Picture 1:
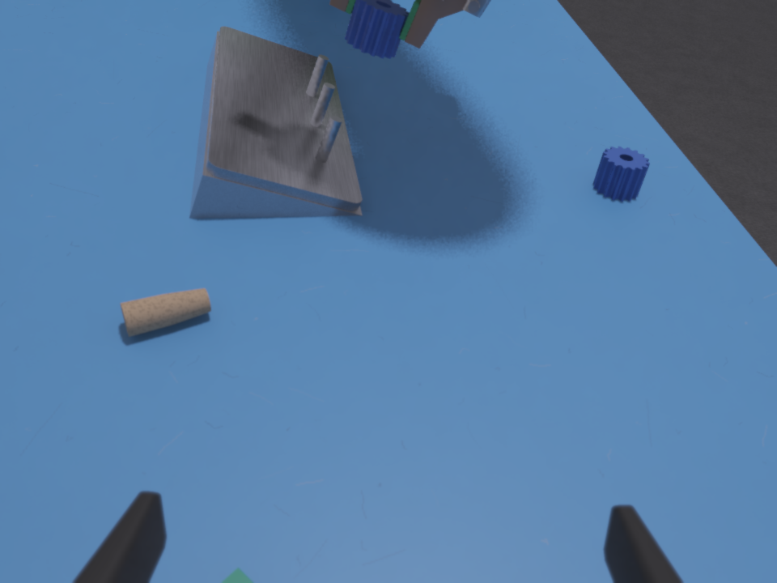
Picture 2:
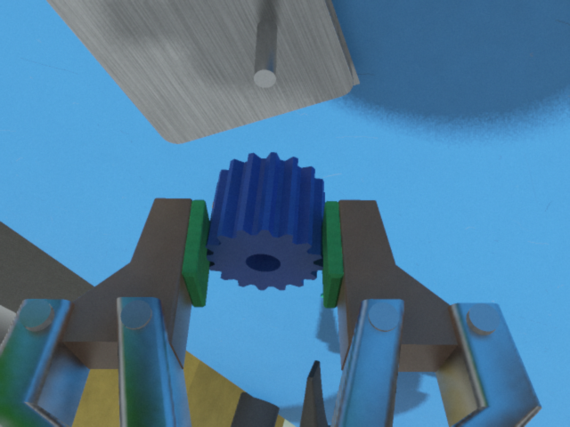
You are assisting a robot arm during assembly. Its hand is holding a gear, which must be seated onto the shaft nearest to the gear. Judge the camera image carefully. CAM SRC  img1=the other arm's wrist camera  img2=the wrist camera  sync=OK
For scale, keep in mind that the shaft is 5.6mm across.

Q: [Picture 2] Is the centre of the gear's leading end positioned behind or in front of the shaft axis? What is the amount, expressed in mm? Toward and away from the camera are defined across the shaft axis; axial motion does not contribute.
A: 0 mm
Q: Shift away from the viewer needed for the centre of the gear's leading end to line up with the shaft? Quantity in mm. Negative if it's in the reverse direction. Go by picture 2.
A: 0
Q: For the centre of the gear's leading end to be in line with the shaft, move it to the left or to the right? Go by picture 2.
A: left
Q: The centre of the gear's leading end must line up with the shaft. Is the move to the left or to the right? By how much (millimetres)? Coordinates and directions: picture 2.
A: 2 mm left
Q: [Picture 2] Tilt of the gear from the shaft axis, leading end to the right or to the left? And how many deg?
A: 4 degrees right
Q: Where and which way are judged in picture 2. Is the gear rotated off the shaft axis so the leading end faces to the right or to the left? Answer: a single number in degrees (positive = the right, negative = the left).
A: 4
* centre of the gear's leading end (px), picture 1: (370, 46)
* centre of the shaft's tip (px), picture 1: (336, 118)
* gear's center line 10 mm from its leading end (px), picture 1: (377, 23)
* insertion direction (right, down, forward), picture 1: [-0.38, 0.73, 0.56]
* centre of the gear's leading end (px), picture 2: (271, 188)
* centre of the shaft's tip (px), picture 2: (264, 78)
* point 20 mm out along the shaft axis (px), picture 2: (262, 135)
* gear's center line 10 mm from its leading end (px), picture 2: (266, 228)
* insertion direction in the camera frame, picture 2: [0.01, -0.81, 0.59]
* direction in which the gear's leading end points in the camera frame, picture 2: [0.07, -0.81, 0.58]
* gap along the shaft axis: 36 mm
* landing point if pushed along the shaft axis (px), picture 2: (274, 78)
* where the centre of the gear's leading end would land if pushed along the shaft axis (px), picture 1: (341, 120)
